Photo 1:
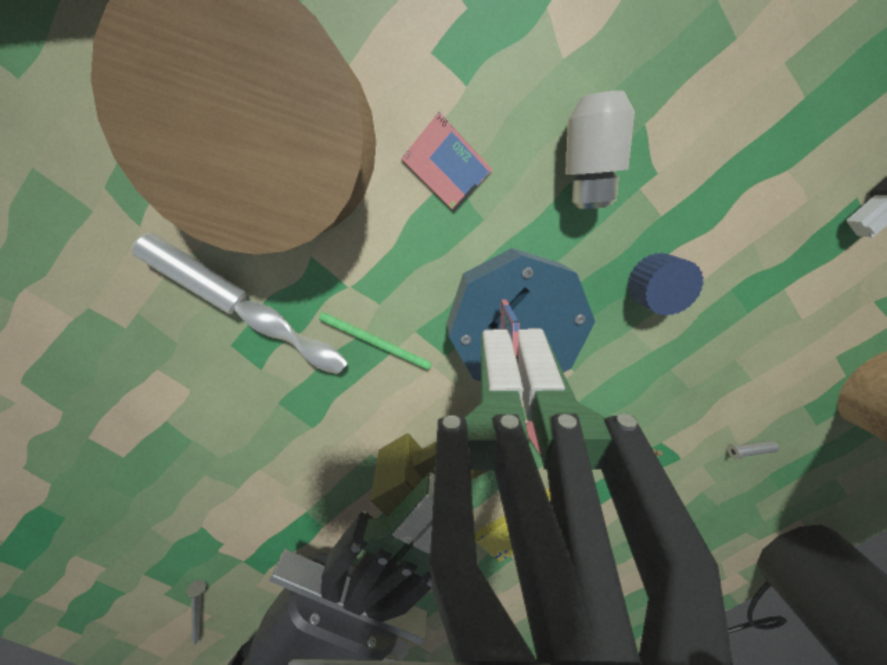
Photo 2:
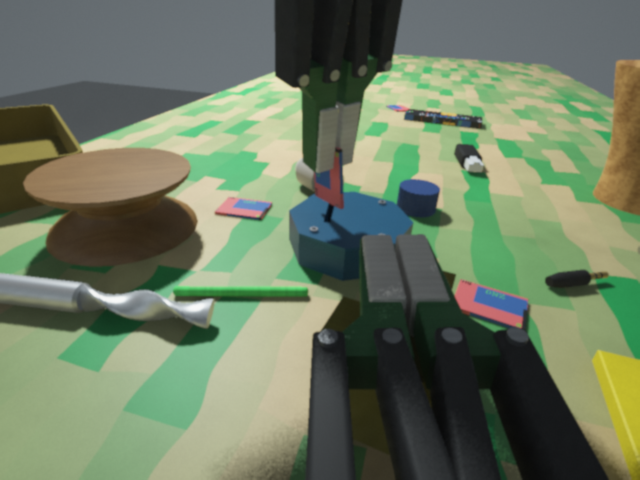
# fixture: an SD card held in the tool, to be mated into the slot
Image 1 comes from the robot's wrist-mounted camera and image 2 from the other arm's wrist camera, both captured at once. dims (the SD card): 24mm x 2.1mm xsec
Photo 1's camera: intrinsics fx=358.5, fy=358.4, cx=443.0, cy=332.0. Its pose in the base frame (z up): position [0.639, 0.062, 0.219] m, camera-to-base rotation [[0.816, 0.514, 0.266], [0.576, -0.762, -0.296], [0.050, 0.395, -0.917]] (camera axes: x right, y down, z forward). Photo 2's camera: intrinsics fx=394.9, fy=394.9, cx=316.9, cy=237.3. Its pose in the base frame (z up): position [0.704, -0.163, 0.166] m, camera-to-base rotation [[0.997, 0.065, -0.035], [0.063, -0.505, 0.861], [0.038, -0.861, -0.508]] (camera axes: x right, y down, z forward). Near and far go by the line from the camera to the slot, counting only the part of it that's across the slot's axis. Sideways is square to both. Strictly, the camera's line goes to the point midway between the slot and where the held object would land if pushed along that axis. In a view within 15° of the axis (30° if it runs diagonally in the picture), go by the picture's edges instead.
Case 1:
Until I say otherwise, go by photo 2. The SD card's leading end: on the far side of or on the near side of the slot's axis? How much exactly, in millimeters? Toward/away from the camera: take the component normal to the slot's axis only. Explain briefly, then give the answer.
Photo 2: leading end at [329, 202], slot at [329, 212]
Photo 1: leading end at [503, 326], slot at [508, 309]
Let g be the gap along the axis, d the offset away from photo 2's camera, and s the offset to the right in photo 2
s ≈ -0.6 mm
In photo 2 it looks 5.4 mm out along the axis: 0.89 g + 0.45 d = 5.4
In photo 1 it looks -5.6 mm across the axis (right is positive): 0.93 d + 0.36 s = -5.6
Solving: g = 9.0 mm, d = -5.8 mm
So: Near side, 5.8 mm
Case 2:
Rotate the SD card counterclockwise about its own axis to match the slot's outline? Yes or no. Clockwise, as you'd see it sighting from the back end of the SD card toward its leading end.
No
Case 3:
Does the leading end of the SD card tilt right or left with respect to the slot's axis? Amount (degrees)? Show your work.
Leading end at [329, 202]
10 mm back along its center line: [328, 184]
If it were straight, that would be at [330, 184]
The difference has a component of 1.9 px left
At about 1.88 px/mm, that's 1.9 / 1.88 = 1.0 mm
Its back end leans asin(1.0 / 10) = 6° that way, so its leading end points right
So: Right, 6°
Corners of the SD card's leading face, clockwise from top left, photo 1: [501, 299], [506, 299], [505, 351], [500, 351]
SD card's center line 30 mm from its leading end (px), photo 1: [514, 352]
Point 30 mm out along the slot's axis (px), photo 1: [525, 336]
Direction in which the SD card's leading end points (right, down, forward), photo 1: [0.02, -0.33, 0.94]
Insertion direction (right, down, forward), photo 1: [-0.05, -0.39, 0.92]
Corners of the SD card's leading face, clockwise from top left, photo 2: [315, 195], [318, 194], [343, 208], [340, 209]
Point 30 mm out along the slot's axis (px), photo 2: [332, 161]
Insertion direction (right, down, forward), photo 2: [-0.04, 0.86, 0.51]
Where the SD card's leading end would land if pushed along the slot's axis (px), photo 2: [328, 216]
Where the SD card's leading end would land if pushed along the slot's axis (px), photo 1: [499, 318]
